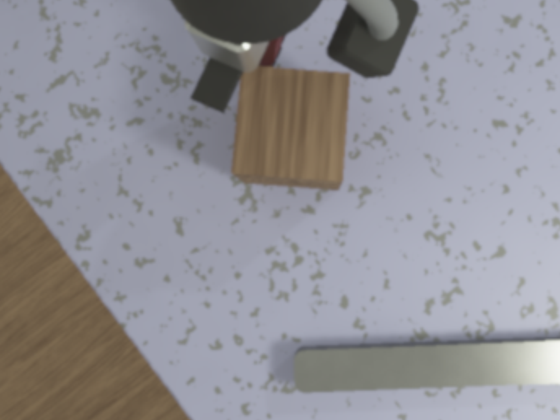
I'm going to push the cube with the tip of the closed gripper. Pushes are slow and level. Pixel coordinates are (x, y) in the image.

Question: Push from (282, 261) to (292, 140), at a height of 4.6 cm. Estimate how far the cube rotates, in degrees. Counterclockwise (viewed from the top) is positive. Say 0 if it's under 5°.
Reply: 0
